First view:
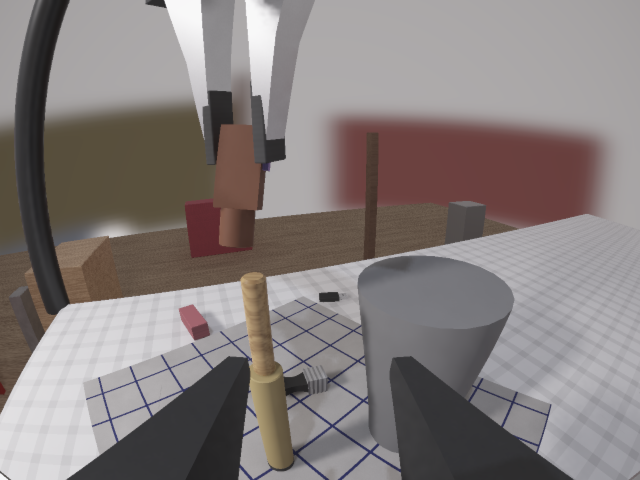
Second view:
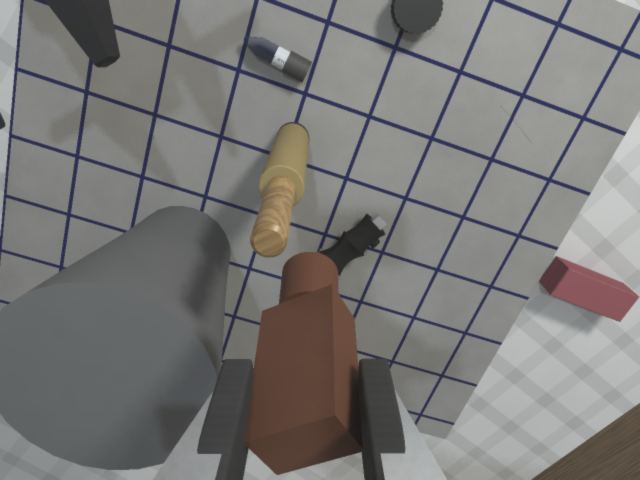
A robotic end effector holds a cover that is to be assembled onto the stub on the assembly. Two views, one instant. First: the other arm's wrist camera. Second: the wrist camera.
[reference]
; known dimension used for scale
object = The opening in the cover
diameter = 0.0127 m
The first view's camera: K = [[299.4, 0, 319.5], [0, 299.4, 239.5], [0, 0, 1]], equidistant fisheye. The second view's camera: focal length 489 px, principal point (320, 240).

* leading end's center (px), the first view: (236, 244)
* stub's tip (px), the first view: (253, 276)
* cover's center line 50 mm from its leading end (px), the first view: (244, 139)
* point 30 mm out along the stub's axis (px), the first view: (247, 210)
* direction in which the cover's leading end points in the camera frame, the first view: [-0.09, 0.99, 0.12]
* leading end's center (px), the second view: (310, 273)
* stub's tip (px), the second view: (268, 242)
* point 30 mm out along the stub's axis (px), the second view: (257, 290)
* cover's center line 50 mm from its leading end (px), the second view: (304, 423)
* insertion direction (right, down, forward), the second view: [0.00, -0.40, 0.92]
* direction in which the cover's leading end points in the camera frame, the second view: [0.01, -0.58, 0.81]
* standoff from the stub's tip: 11.3 mm
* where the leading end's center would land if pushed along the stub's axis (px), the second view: (310, 256)
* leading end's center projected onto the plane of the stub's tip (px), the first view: (238, 267)

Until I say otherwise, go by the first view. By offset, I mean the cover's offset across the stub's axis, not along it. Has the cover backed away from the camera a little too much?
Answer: Yes

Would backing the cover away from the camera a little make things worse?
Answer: Yes

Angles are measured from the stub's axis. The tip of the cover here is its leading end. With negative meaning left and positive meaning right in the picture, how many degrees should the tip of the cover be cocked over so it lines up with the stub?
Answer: 8°

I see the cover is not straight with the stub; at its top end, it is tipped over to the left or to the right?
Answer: It is tipped to the right.

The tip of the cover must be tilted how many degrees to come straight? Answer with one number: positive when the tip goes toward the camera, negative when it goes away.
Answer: -9°

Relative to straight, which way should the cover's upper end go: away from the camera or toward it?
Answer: Its upper end should go toward the camera.
